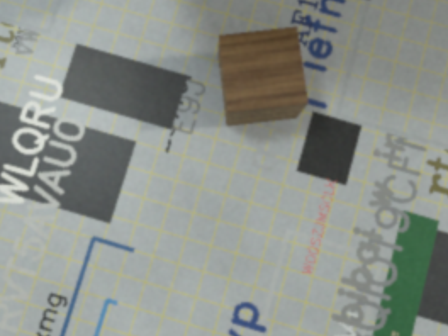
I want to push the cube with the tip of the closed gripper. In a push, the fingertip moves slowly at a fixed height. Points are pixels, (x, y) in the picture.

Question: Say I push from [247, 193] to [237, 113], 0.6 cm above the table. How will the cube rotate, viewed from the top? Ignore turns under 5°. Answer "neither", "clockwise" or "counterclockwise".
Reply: clockwise
